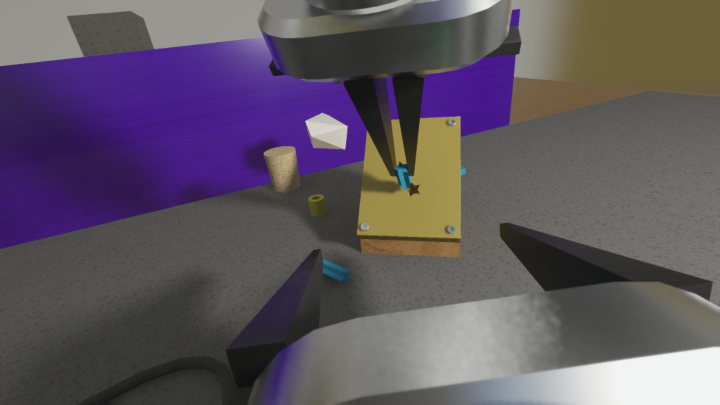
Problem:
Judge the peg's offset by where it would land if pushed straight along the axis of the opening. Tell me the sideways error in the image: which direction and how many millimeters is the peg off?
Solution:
Left, 3.6 mm
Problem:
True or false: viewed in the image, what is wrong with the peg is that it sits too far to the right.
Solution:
False
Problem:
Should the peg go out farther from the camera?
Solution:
No
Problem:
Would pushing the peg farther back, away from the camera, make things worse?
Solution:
Yes
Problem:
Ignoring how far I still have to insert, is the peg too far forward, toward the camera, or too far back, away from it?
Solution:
It's too far back.
